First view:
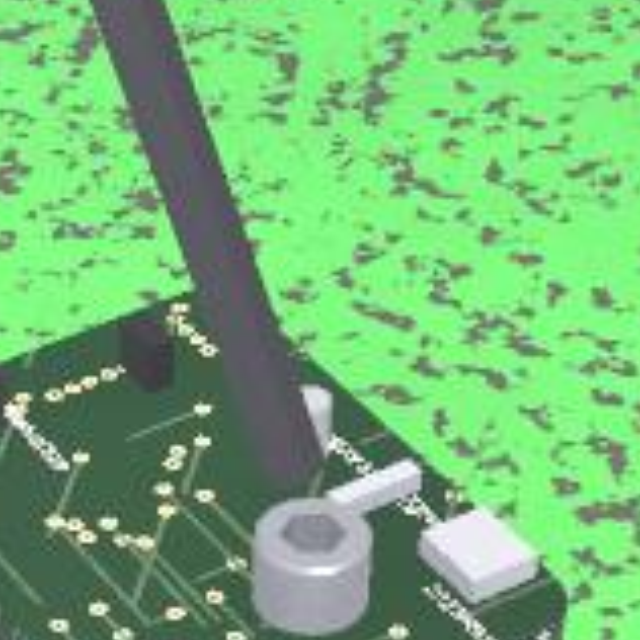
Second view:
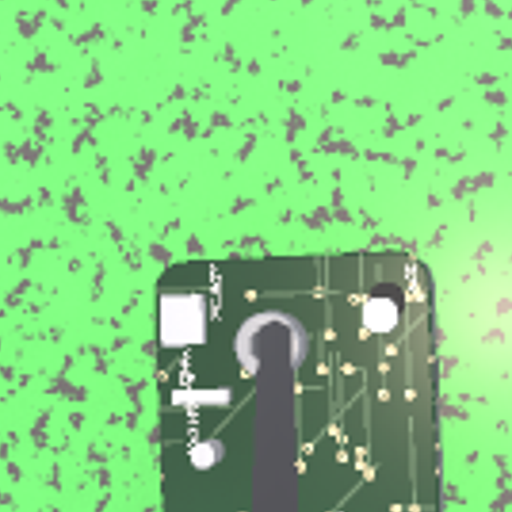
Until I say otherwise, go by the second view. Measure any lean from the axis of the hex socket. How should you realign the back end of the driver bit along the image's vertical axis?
Tilt it up

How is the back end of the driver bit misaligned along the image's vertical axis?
Tilted down

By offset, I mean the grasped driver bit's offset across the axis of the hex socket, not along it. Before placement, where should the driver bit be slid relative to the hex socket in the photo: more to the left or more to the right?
It should be slid more to the left.

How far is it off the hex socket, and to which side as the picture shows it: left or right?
3.5 mm to the right

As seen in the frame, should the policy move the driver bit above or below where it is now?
Below

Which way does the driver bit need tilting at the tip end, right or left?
Right
